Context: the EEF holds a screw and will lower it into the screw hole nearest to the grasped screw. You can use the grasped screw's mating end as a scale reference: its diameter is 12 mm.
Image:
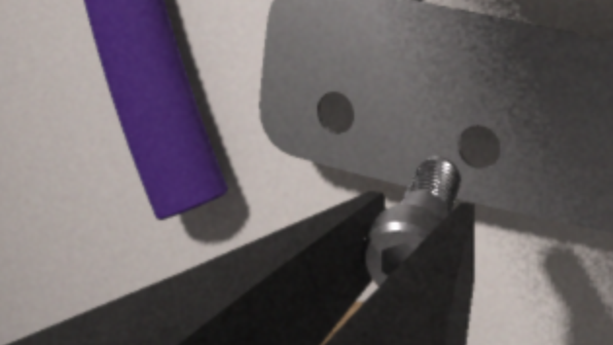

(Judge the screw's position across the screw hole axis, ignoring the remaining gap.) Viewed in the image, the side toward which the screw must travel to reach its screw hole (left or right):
Right

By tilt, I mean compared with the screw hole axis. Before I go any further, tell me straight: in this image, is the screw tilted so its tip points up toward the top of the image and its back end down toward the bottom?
Yes

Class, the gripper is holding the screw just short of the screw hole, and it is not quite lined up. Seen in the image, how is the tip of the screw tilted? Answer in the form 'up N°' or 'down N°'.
up 9°

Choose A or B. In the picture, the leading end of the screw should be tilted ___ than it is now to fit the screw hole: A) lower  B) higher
A

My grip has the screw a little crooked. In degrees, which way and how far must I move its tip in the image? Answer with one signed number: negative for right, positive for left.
-6°

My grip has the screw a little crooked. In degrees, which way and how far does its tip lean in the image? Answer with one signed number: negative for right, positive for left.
6°
